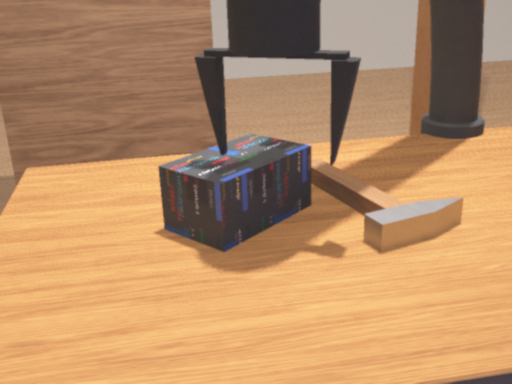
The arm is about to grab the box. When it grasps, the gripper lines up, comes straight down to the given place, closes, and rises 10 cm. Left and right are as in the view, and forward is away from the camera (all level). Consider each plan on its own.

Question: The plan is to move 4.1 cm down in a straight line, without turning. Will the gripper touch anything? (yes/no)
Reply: yes

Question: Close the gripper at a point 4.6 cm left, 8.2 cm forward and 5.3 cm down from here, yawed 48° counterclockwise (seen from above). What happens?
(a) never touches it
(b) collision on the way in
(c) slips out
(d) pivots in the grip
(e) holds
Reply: c

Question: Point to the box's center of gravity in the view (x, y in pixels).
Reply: (239, 186)

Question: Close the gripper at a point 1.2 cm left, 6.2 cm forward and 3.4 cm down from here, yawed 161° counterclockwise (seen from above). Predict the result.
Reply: It's held firmly, and lifts cleanly.

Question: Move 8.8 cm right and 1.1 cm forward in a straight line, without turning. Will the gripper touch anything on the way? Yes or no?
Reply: No

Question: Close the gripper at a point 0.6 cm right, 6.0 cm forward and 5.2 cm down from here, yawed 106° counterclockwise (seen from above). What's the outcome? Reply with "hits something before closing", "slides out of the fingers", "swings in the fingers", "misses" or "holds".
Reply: slides out of the fingers

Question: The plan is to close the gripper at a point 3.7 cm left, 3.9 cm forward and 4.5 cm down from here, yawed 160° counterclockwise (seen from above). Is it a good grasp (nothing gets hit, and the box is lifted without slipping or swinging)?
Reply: Yes

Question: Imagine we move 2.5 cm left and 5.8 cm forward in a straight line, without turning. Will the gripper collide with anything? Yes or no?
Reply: No

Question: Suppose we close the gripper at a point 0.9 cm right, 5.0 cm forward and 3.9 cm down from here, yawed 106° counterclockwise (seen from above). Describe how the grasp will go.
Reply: It slips out as the fingers close.

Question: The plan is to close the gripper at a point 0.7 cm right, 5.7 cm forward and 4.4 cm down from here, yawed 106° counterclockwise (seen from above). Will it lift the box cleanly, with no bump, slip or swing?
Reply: No

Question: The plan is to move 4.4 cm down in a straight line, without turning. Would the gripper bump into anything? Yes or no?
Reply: Yes

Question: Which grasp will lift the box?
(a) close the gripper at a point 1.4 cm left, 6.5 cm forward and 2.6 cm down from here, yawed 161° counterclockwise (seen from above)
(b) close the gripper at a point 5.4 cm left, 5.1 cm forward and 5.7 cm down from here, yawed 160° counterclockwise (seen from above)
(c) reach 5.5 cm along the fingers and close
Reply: (a)
